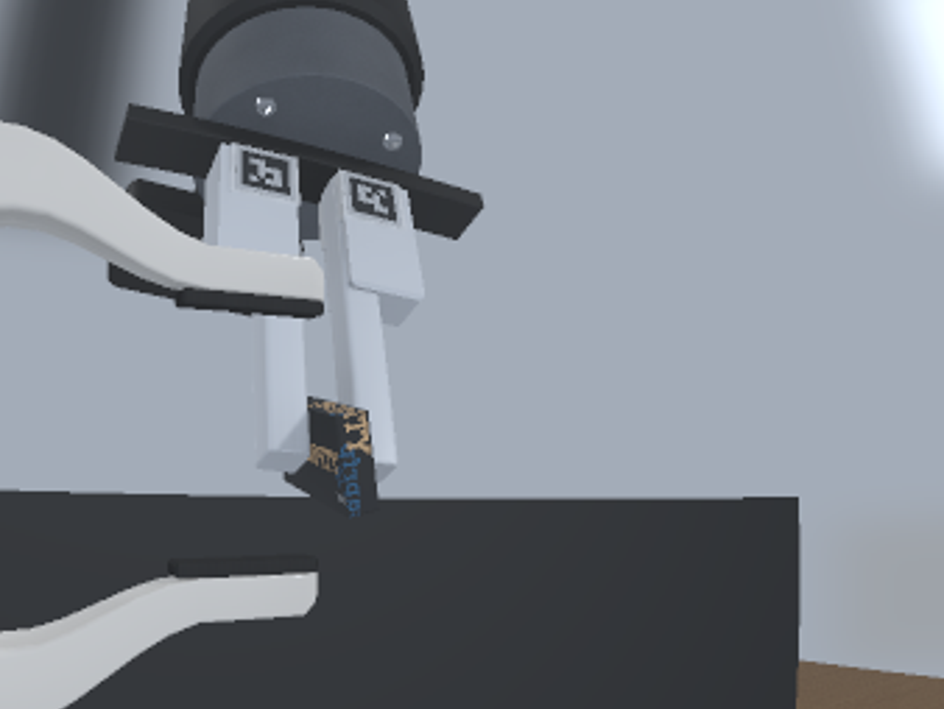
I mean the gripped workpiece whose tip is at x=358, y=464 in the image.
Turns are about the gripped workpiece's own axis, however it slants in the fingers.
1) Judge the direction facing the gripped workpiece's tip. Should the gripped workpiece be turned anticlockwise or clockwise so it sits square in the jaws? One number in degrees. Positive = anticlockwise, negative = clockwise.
-17.8
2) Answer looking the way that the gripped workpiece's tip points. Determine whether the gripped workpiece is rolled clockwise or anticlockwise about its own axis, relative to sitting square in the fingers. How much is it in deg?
17.8° clockwise
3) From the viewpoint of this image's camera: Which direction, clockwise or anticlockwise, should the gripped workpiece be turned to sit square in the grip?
Clockwise
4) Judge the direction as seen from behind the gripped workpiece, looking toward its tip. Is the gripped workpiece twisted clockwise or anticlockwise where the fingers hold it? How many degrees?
17.8° clockwise
